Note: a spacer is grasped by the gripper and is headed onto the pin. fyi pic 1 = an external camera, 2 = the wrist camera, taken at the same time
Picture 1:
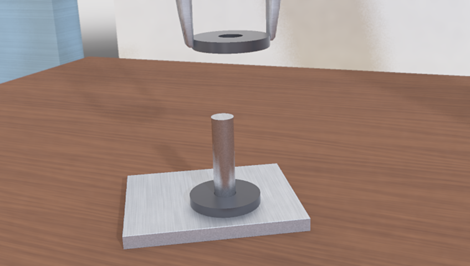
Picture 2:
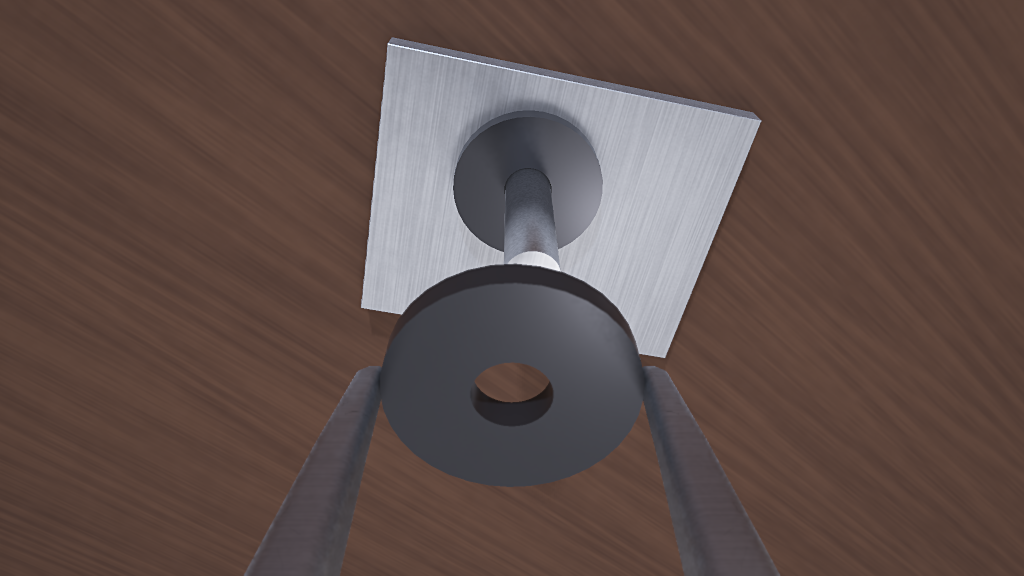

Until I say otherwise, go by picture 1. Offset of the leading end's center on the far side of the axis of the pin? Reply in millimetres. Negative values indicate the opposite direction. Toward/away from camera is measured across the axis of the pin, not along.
-4

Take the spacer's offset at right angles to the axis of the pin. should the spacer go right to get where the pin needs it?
no

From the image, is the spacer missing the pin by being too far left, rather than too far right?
No

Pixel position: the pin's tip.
(222, 116)

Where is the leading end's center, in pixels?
(230, 46)

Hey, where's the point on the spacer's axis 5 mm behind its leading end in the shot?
(230, 37)

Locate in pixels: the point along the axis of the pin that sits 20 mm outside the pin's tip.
(221, 81)

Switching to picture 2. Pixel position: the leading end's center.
(512, 372)

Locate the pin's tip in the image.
(532, 276)

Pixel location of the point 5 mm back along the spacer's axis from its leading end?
(512, 392)

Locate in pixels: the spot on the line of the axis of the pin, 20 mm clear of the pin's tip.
(534, 330)

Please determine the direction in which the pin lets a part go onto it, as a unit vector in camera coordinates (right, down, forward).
[0.00, -0.53, 0.85]

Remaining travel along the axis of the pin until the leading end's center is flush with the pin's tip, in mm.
39 mm

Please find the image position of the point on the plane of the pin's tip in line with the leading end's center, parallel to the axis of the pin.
(512, 255)

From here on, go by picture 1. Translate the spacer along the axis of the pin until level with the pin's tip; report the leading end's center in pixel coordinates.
(233, 118)

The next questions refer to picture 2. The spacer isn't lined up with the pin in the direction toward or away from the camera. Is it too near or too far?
Too near

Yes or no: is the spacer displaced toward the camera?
Yes
